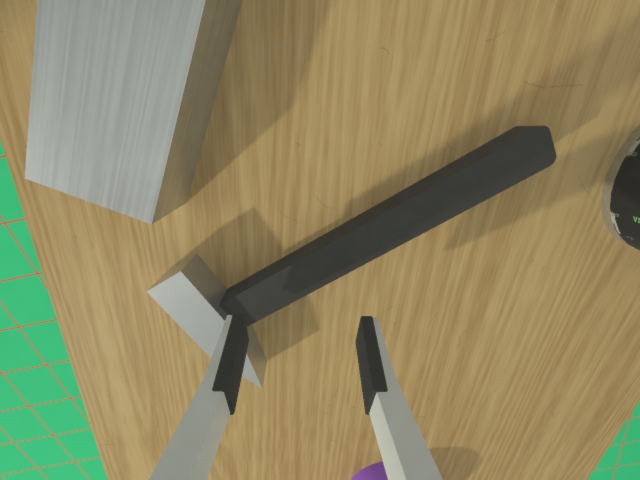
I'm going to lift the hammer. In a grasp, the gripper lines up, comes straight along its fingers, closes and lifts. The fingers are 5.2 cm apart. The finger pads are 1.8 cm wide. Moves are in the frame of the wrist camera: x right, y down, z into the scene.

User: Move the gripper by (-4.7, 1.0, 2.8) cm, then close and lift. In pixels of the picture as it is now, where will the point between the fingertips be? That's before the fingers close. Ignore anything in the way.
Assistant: (224, 331)

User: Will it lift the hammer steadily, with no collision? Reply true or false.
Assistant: true
